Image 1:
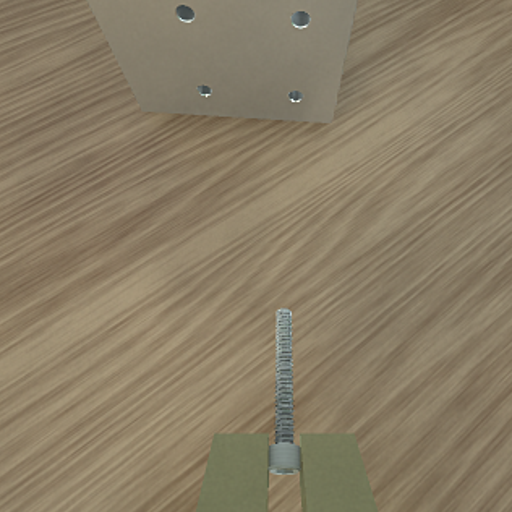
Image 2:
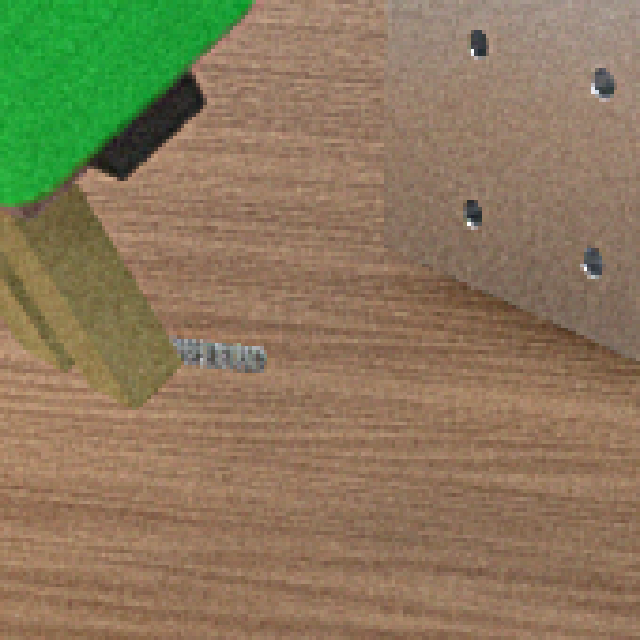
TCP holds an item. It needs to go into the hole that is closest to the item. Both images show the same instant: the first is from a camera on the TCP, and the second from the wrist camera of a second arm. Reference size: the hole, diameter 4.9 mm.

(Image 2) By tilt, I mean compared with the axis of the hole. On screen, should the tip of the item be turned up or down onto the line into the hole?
up
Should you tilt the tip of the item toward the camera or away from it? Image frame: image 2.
toward
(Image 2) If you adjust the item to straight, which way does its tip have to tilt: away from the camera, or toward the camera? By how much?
Toward the camera, 14 degrees
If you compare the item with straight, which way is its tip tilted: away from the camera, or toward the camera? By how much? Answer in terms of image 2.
Away from the camera, 14 degrees
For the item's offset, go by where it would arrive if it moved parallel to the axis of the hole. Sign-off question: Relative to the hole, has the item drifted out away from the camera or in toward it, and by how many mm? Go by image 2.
In toward the camera, 1.1 mm
